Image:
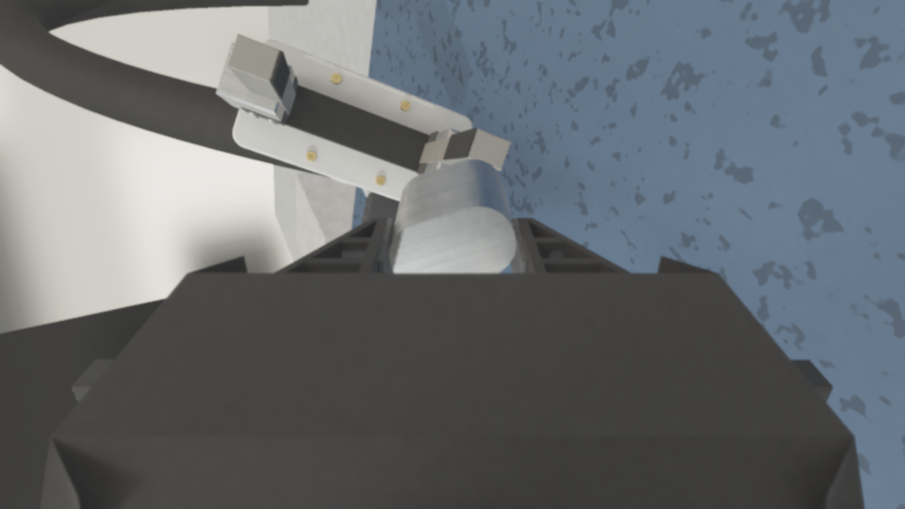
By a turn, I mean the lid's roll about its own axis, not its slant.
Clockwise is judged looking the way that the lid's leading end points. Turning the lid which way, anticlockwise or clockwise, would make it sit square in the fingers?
clockwise
